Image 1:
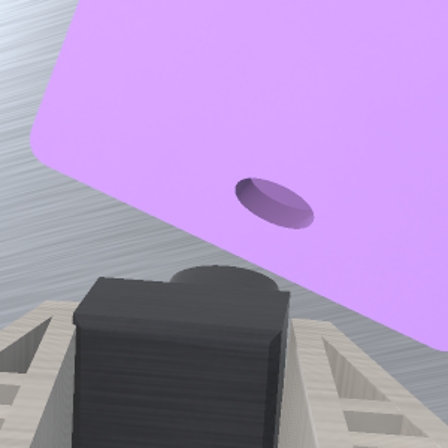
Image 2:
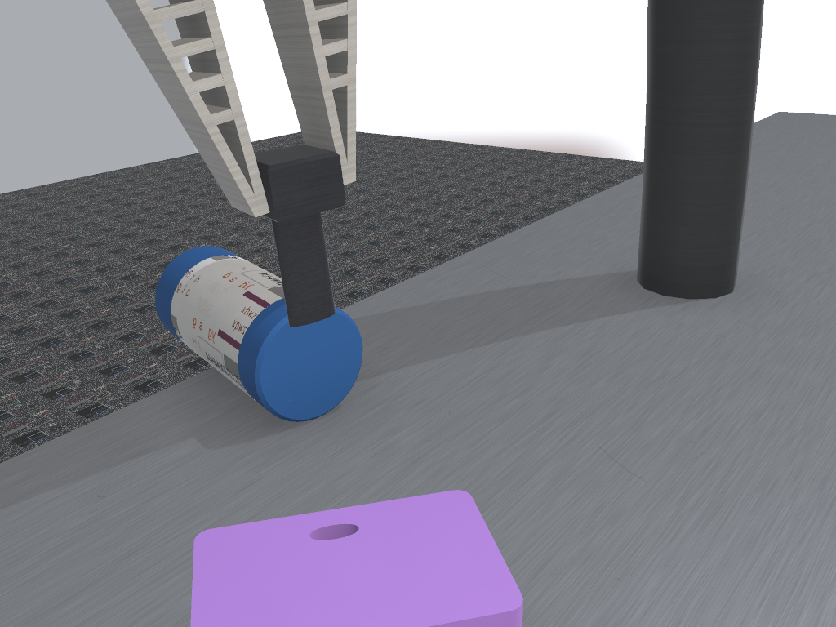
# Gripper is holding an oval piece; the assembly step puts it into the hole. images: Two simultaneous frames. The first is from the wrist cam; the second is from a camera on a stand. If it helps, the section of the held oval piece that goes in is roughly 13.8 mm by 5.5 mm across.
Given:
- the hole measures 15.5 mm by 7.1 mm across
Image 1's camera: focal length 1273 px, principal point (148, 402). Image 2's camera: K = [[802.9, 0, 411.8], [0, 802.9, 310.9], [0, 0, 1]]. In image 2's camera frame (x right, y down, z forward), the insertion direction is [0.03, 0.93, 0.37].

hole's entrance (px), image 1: (274, 203)
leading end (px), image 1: (224, 286)
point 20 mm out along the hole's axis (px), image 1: (258, 226)
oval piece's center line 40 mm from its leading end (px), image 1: (178, 403)
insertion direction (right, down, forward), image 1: [0.22, -0.34, 0.91]
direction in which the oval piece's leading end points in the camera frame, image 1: [0.17, -0.37, 0.91]
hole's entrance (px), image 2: (334, 531)
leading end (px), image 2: (312, 318)
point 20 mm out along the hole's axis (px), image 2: (329, 477)
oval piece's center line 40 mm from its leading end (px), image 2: (289, 173)
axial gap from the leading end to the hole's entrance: 0.0738 m
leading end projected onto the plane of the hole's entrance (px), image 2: (331, 542)
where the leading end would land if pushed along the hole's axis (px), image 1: (294, 182)

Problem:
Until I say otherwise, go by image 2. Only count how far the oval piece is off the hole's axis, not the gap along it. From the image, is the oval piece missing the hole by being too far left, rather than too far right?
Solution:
Yes

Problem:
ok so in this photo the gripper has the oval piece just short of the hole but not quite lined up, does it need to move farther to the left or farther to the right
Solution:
farther to the right

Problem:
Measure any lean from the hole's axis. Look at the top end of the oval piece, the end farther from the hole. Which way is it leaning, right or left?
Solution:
Left

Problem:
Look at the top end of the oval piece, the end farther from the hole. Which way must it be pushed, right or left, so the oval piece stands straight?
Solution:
Right

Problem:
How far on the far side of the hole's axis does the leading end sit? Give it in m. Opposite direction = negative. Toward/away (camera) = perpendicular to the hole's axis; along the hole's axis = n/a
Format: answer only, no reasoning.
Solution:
-0.0050

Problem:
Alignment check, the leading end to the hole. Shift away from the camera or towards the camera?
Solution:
away

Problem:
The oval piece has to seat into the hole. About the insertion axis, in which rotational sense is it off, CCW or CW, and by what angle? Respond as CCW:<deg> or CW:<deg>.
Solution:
CCW:21

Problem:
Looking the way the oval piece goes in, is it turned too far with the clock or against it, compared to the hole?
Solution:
Against it
